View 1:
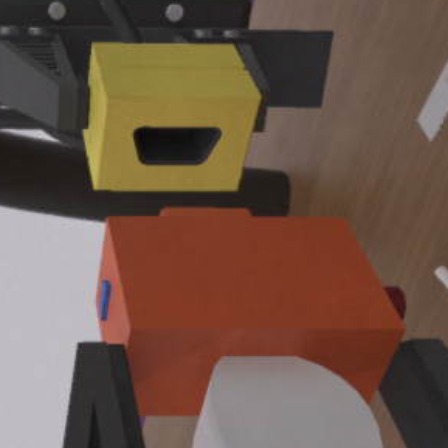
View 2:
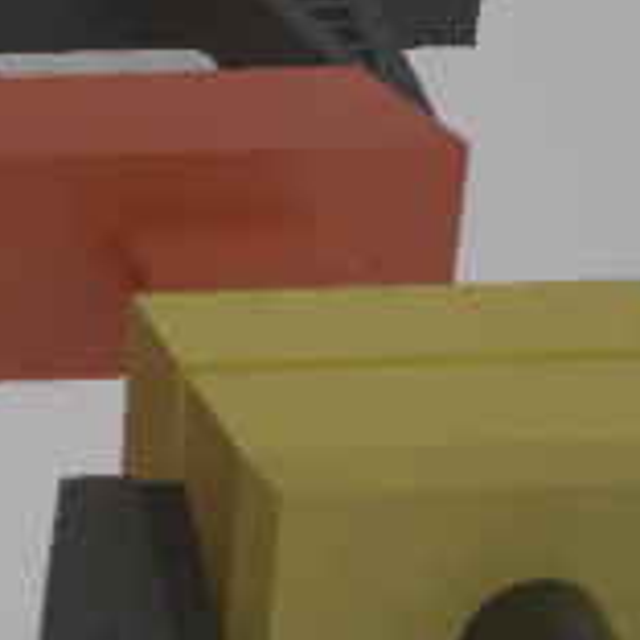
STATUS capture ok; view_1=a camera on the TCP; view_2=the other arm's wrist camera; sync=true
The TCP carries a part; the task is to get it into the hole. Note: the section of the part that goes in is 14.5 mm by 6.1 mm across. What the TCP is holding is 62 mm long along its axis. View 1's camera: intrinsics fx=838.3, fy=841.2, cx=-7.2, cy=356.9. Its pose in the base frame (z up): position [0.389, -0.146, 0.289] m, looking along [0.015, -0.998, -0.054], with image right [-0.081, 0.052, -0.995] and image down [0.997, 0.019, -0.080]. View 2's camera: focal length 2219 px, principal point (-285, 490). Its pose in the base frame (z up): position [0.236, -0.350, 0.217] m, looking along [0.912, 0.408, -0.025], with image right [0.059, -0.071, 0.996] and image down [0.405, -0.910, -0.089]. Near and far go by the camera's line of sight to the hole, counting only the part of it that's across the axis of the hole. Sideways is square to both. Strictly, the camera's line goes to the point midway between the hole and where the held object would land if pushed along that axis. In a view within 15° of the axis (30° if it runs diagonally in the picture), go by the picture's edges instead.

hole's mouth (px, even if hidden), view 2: (366, 450)
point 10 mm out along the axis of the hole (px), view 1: (185, 175)

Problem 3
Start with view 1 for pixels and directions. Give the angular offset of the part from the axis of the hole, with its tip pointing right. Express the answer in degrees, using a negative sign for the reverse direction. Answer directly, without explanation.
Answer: 0
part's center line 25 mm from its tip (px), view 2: (159, 207)

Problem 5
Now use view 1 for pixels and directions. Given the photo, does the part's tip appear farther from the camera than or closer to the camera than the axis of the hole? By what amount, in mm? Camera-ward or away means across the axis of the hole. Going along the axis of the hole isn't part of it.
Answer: 0 mm
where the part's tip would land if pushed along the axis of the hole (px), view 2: (366, 452)
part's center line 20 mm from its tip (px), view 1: (228, 302)
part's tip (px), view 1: (201, 223)
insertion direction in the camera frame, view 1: [-0.02, -0.69, 0.72]
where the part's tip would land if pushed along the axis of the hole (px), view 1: (174, 147)
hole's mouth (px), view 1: (175, 146)

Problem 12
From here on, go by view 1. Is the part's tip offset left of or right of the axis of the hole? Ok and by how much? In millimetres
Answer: 0 mm
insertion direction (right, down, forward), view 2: [0.05, 0.40, -0.92]
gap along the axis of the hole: 24 mm
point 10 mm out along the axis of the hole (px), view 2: (312, 386)
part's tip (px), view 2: (248, 311)
